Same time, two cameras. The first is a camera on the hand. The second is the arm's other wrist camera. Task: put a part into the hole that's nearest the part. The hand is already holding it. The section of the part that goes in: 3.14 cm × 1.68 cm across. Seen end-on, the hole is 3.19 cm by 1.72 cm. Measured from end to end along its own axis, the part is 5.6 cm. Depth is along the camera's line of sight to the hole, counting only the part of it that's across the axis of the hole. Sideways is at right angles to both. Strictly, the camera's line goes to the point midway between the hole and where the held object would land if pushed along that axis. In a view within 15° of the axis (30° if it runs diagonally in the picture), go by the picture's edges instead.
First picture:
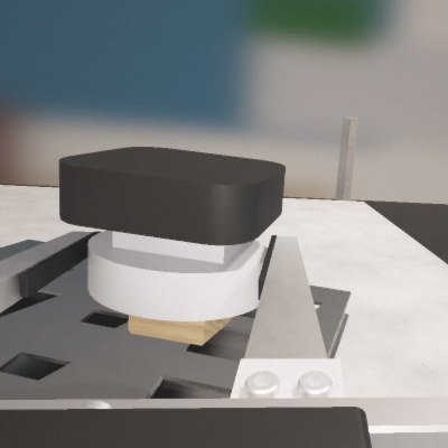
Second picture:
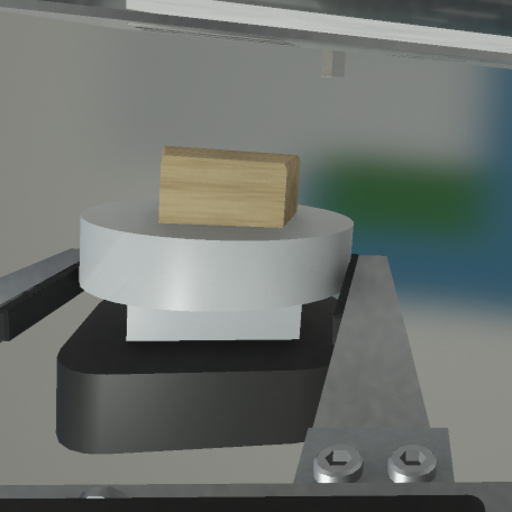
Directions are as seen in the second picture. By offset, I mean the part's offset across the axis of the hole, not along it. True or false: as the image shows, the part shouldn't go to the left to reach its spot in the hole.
False
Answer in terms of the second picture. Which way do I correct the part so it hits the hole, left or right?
left
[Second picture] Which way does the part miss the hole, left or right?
right
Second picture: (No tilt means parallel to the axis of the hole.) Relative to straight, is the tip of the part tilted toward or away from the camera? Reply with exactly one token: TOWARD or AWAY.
AWAY
